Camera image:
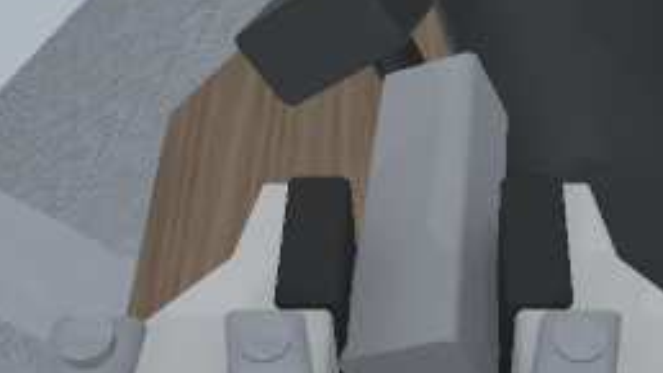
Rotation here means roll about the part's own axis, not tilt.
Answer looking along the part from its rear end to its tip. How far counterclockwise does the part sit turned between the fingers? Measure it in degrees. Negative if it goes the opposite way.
22
